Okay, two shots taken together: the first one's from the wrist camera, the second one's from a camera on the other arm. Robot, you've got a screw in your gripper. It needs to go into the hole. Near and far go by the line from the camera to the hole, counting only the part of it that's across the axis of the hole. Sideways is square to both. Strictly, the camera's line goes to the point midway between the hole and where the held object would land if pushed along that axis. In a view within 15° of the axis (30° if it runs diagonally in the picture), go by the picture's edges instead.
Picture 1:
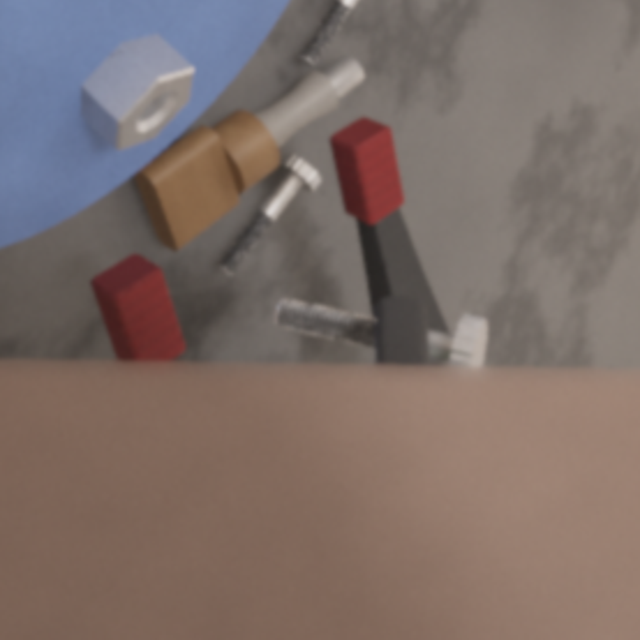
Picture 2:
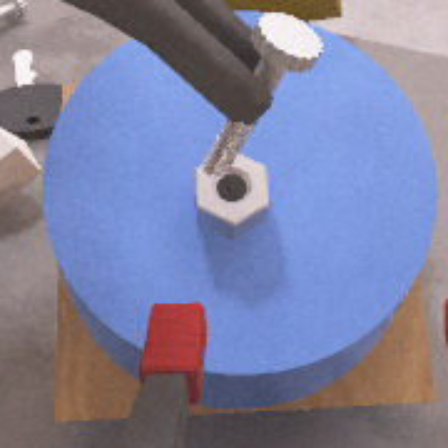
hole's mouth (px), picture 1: (157, 111)
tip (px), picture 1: (280, 312)
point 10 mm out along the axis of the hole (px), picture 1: (208, 160)
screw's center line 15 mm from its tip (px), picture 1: (387, 336)
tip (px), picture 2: (213, 170)
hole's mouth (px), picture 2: (231, 185)
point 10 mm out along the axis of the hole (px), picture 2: (233, 162)
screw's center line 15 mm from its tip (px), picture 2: (254, 98)
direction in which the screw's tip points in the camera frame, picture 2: [-0.39, 0.71, 0.58]
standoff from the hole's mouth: 3.0 cm
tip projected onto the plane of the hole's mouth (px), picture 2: (212, 239)
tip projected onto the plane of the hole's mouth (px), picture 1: (131, 165)
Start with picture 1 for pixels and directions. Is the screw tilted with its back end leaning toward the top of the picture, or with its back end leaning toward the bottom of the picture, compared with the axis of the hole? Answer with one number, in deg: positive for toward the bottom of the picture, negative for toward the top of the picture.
-29.8
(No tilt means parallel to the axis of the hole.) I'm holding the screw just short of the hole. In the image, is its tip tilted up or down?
Down
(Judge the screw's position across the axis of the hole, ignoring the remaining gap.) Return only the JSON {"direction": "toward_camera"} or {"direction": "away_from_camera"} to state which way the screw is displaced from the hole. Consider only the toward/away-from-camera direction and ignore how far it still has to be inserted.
{"direction": "away_from_camera"}
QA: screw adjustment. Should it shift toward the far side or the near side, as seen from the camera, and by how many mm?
Near side, 8 mm
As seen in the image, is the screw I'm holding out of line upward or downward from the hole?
downward
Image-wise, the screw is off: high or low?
Low
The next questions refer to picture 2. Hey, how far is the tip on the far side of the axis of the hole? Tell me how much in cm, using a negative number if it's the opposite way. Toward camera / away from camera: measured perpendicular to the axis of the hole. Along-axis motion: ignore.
-1.0
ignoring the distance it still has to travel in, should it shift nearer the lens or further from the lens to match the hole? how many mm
further from the lens, 10 mm
